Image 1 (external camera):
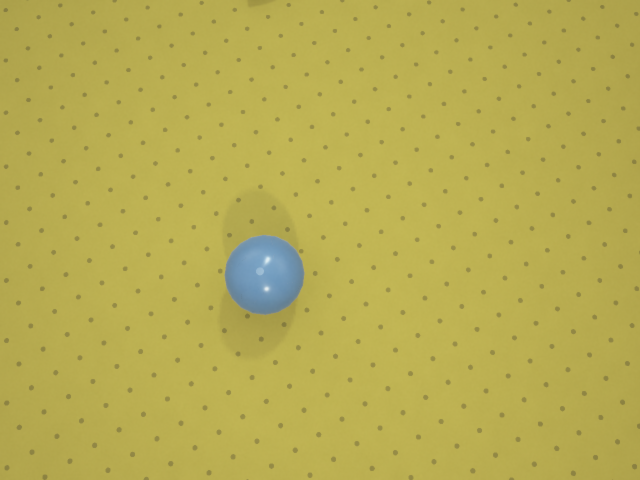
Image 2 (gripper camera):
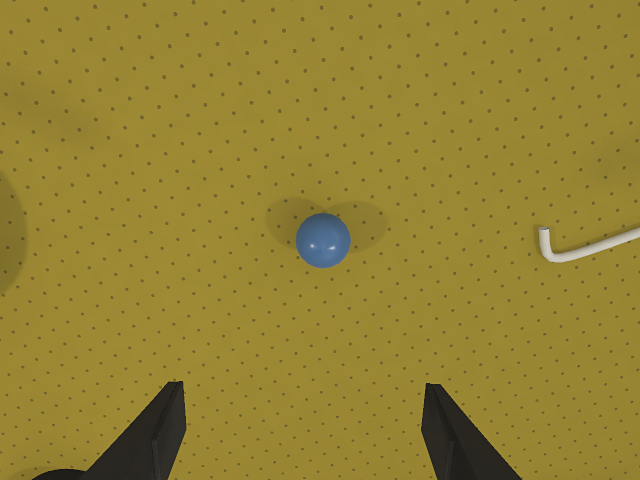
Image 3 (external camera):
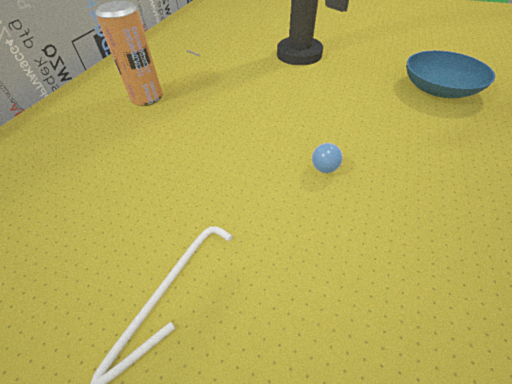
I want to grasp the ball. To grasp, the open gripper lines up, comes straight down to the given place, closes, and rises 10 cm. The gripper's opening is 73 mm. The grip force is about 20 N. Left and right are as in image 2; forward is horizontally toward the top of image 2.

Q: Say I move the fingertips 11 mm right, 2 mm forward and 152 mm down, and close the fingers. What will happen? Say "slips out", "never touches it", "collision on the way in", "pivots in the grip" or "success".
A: slips out

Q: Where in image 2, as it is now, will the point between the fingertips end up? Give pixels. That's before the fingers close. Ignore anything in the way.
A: (325, 247)

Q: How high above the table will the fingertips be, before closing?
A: 30 mm

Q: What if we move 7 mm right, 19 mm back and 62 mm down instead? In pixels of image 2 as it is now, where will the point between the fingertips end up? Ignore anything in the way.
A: (322, 352)

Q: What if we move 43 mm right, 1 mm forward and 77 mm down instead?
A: (398, 298)
